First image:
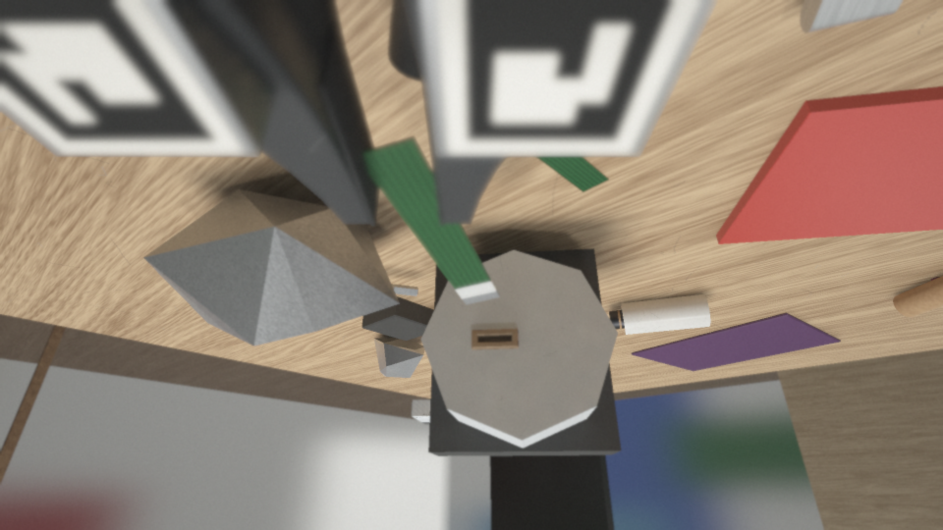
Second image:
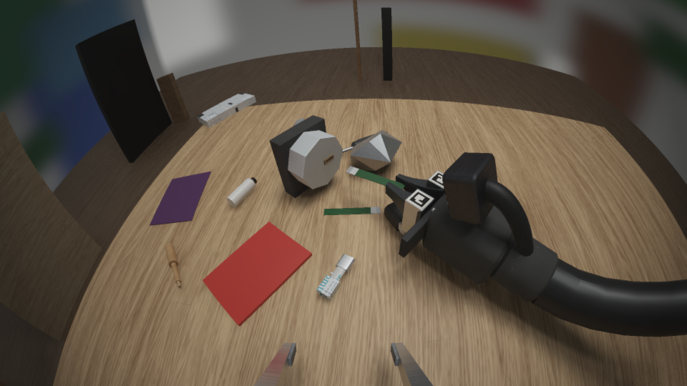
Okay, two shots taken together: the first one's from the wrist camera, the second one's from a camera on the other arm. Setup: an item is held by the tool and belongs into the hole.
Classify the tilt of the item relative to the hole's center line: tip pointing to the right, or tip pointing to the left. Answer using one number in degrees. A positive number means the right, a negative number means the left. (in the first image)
8
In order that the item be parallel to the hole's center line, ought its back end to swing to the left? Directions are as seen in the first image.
no
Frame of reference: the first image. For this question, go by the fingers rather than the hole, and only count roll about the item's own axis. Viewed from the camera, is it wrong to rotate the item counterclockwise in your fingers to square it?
Yes
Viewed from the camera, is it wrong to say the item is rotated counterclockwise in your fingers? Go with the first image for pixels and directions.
No
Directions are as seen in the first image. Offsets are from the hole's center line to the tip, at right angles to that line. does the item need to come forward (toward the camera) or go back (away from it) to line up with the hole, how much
forward, 3 mm
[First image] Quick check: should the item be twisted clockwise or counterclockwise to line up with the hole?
clockwise
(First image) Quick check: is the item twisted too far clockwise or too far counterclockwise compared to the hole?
counterclockwise
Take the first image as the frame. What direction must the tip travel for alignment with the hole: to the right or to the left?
right
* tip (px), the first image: (482, 299)
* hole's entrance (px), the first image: (494, 338)
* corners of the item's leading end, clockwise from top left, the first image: (465, 301), (499, 294), (499, 297), (466, 304)
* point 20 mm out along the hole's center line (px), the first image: (489, 315)
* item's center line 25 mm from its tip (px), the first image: (454, 255)
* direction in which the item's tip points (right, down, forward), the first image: [0.25, 0.42, 0.87]
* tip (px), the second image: (348, 169)
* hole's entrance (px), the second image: (329, 159)
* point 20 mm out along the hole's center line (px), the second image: (343, 166)
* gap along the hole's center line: 24 mm
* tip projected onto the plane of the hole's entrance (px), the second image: (330, 160)
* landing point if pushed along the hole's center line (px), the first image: (489, 329)
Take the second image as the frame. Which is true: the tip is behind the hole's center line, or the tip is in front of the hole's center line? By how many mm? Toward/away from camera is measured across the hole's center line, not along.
3 mm behind
